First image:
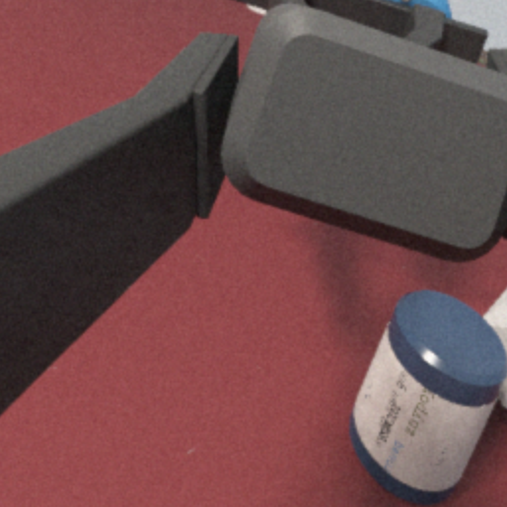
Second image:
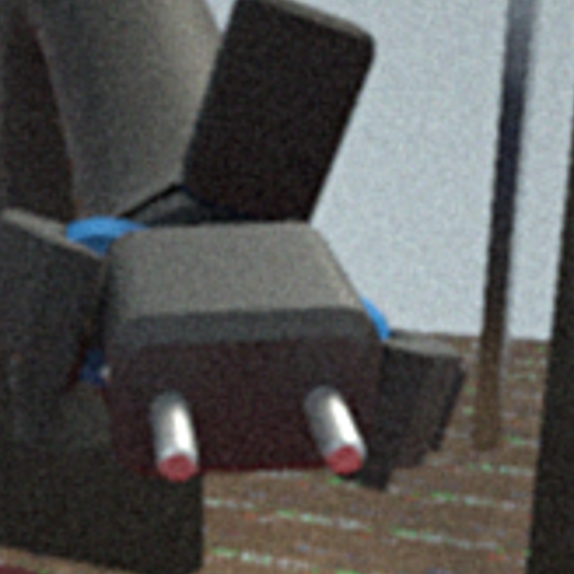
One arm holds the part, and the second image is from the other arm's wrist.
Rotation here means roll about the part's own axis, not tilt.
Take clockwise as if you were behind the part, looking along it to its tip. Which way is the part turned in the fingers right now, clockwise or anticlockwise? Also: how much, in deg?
16 deg clockwise
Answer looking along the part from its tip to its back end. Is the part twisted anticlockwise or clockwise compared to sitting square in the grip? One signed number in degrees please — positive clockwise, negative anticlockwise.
-16
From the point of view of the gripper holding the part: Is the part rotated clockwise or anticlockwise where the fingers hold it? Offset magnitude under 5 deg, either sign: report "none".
Clockwise
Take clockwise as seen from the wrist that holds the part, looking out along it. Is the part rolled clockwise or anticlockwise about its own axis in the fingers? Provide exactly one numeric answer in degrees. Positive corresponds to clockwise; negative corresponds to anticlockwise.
+16
